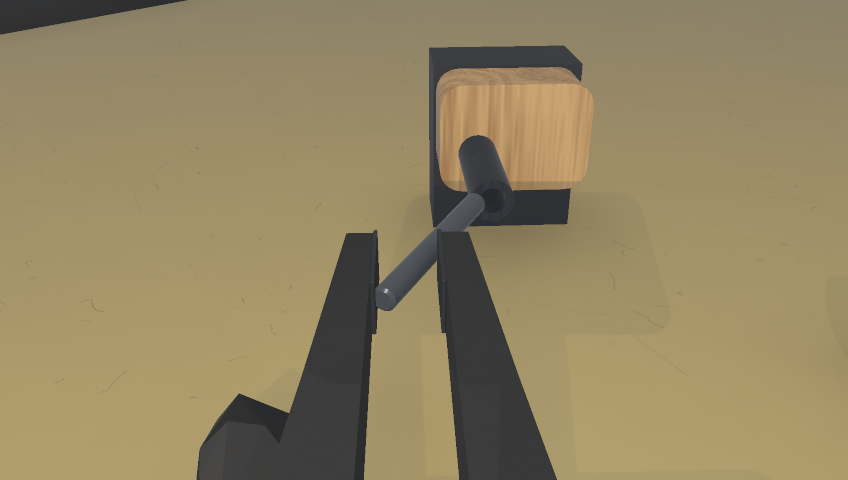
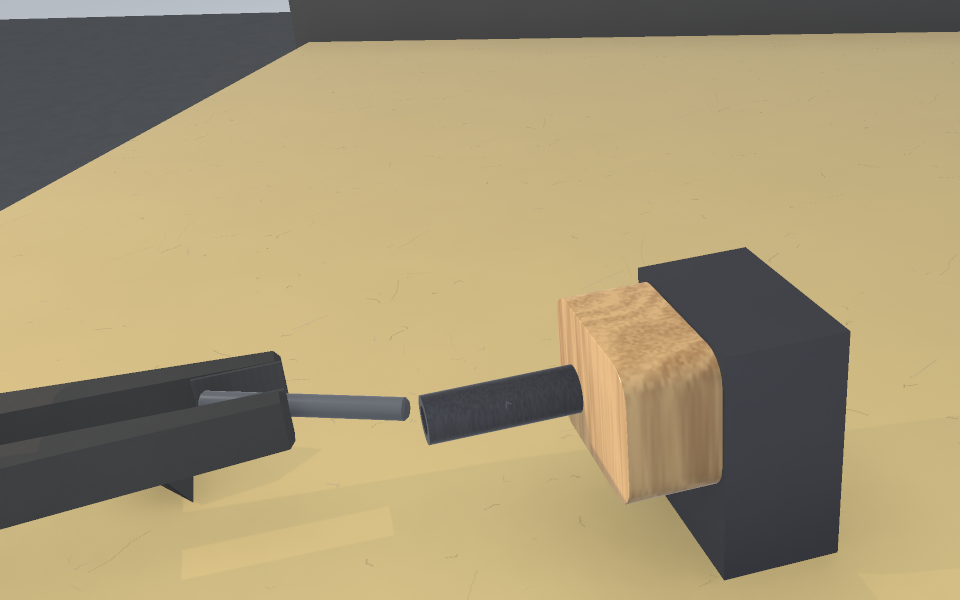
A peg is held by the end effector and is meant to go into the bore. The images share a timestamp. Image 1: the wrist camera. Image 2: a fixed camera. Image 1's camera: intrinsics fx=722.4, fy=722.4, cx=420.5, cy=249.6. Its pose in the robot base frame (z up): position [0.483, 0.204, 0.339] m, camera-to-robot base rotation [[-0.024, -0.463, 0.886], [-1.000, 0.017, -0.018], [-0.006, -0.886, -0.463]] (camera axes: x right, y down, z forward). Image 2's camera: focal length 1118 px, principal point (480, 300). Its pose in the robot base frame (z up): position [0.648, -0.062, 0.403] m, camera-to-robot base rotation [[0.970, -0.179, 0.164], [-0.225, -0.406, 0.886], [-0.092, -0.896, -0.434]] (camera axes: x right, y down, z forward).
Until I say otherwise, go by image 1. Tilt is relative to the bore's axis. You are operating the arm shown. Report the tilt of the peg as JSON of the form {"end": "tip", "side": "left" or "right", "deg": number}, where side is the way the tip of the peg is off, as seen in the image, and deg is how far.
{"end": "tip", "side": "right", "deg": 26}

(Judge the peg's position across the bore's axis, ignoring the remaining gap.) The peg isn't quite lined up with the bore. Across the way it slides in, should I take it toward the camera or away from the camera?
away

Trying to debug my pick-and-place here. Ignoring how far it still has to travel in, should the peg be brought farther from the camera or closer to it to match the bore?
Farther

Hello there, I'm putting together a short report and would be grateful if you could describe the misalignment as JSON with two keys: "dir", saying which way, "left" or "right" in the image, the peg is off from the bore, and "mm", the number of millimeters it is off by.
{"dir": "left", "mm": 4.7}

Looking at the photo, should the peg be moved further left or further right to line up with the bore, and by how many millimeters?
Further right, 4.7 mm
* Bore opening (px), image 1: (492, 200)
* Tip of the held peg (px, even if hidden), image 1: (475, 202)
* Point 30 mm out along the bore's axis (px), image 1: (507, 248)
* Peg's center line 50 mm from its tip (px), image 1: (397, 284)
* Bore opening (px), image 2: (424, 420)
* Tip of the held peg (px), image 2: (407, 409)
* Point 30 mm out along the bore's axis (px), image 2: (305, 445)
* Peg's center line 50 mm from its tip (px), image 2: (228, 402)
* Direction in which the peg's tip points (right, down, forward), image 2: [0.97, 0.01, -0.25]
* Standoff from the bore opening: 3.2 mm
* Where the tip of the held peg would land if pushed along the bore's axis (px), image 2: (419, 406)
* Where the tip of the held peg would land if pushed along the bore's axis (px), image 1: (474, 197)

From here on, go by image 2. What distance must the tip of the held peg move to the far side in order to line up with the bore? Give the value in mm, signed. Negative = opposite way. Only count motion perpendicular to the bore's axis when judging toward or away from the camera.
-3.9

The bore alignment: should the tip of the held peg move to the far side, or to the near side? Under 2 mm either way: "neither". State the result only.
Near side
